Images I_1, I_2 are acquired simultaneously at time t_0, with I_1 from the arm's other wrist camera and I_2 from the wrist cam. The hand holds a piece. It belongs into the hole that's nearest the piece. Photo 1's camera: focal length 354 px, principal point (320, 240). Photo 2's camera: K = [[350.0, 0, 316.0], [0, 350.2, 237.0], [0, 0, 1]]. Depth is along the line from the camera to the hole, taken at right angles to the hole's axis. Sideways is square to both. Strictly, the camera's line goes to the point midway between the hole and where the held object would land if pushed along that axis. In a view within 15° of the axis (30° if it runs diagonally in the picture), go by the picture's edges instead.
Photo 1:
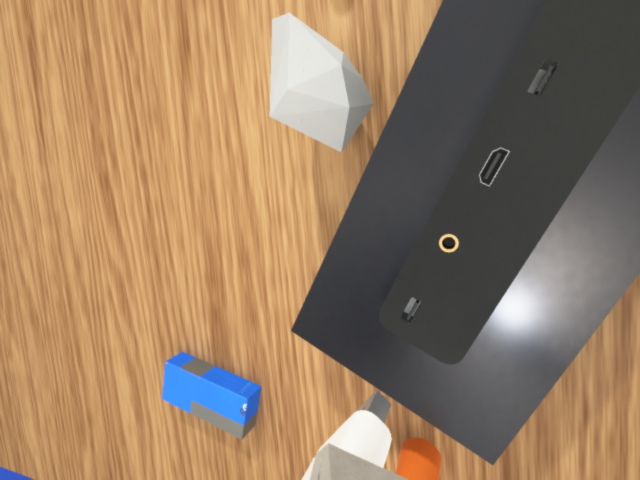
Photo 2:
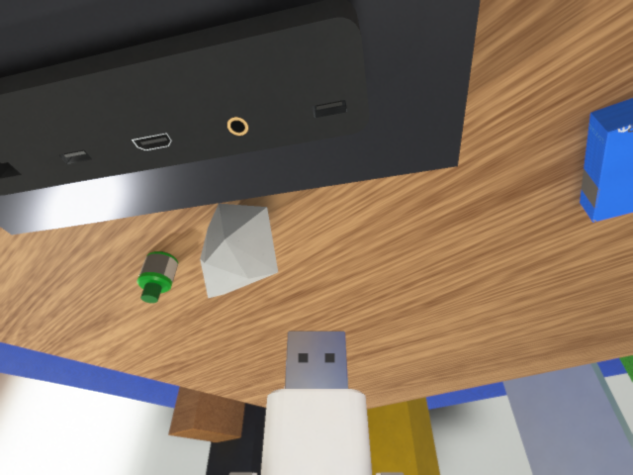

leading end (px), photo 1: (368, 412)
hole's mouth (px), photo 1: (410, 310)
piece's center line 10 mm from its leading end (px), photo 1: (356, 439)
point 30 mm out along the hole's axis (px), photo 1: (398, 334)
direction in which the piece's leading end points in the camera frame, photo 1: [0.38, -0.12, 0.92]
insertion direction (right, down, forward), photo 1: [0.38, -0.12, 0.92]
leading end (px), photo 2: (316, 335)
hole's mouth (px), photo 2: (329, 109)
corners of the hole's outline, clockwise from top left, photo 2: (311, 106), (345, 99), (347, 112), (314, 118)
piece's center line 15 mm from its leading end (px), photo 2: (316, 412)
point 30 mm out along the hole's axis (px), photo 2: (331, 161)
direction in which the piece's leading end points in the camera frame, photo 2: [0.00, -0.78, 0.63]
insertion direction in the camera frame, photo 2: [0.00, -0.78, 0.63]
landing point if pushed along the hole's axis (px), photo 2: (316, 108)
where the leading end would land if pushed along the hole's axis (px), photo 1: (417, 303)
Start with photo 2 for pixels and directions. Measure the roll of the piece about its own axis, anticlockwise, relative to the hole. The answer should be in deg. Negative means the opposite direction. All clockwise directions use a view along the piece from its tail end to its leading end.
-12
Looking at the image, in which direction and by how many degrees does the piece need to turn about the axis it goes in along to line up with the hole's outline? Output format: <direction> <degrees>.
counterclockwise 12
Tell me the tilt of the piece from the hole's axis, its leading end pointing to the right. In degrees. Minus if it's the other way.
0
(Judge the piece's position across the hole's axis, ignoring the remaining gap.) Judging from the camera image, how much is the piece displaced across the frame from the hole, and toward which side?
4.9 mm toward the left
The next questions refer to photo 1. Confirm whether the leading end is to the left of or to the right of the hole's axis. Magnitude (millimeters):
1.6 mm right
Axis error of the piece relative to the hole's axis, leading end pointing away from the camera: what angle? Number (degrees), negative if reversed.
0
